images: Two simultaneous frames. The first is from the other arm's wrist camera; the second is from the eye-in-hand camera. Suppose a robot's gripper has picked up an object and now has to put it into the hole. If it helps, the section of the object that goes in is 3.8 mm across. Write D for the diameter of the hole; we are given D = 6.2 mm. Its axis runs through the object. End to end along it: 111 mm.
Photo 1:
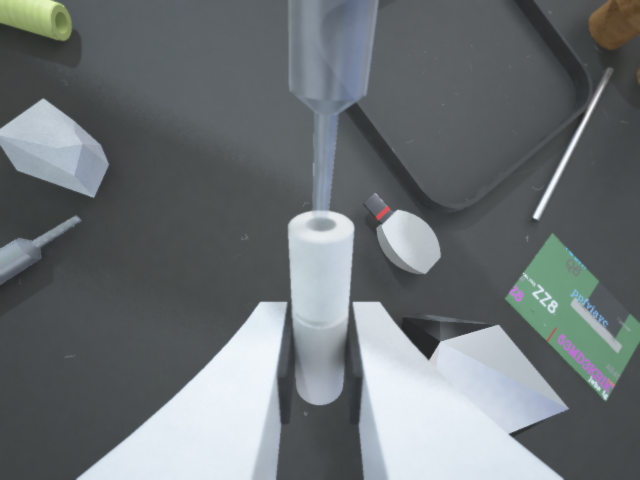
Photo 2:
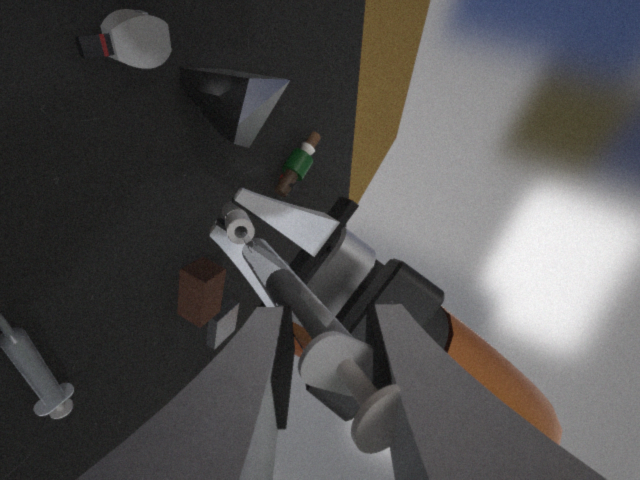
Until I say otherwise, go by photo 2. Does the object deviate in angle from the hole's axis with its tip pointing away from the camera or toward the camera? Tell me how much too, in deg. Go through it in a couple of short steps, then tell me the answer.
If it were straight, the object would be seen about 17° from end-on
It's seen about 22° from end-on
Its rear end leans 22 - 17 = 5° away from the camera, so its tip points toward the camera
Answer: Toward, 5 degrees
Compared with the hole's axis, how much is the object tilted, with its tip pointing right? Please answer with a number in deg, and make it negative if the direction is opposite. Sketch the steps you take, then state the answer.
Tip at [243, 235]
50 mm back along its center line: [277, 279]
If it were straight, that would be at [259, 276]
The difference has a component of 16.4 px right
At about 3.04 px/mm, that's 16.4 / 3.04 = 5.4 mm
Its rear end leans asin(5.4 / 50) = 6° that way, so its tip points left
Answer: -6
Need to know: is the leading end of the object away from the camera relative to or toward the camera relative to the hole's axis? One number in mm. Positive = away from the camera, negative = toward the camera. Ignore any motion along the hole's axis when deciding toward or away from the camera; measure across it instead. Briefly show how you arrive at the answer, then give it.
Photo 2: tip at [243, 235], hole at [240, 232]
Photo 1: tip at [320, 214], hole at [321, 224]
Let g be the gap along the axis, d the offset away from photo 2's camera, and s the offset to the right in photo 2
s ≈ 0.6 mm
In photo 2 it looks 1.7 mm out along the axis: 0.28 g + 0.96 d - 0.01 s = 1.7
In photo 1 it looks 1.7 mm out along the axis: 0.88 g - 0.38 d - 0.27 s = 1.7
Solving: g = 2.6 mm, d = 1.0 mm
Answer: 1.0
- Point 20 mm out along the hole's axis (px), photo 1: [322, 116]
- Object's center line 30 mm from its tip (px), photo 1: [331, 24]
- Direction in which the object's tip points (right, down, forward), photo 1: [-0.05, 0.79, 0.61]
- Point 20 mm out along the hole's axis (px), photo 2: [245, 244]
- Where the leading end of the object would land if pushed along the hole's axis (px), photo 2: [242, 233]
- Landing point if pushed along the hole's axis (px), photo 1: [320, 227]
